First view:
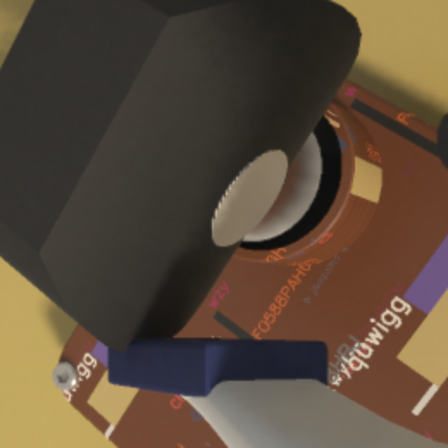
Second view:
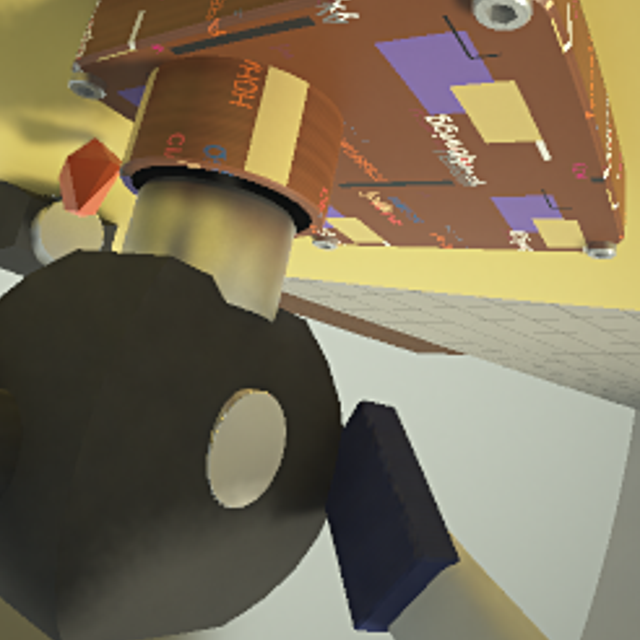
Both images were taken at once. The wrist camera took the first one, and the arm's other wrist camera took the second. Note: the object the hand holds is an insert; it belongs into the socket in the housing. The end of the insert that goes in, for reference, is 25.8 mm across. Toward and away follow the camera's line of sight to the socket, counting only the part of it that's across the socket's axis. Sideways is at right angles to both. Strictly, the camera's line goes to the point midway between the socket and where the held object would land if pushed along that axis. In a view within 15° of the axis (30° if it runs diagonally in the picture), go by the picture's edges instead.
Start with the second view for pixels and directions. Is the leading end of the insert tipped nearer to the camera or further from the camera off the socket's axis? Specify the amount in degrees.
0°
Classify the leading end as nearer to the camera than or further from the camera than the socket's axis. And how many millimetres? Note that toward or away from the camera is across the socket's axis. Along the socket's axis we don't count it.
Further, 1.5 mm
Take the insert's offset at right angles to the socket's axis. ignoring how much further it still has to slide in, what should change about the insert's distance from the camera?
make it closer
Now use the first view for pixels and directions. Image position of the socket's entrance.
(264, 172)
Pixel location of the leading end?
(256, 173)
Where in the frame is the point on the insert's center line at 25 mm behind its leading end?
(195, 153)
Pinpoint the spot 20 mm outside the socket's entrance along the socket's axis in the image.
(217, 156)
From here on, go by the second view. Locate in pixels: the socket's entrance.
(220, 203)
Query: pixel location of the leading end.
(218, 207)
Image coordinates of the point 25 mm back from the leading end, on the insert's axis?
(177, 358)
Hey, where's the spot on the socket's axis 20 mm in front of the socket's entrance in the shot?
(188, 326)
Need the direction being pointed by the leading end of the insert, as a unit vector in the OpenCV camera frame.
[0.25, -0.93, 0.26]
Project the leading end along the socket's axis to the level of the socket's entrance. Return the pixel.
(218, 206)
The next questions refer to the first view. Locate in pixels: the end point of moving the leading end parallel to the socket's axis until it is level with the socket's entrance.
(256, 173)
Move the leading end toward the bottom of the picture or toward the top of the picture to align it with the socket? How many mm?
Up, 0.7 mm
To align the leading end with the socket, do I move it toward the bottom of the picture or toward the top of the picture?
Up
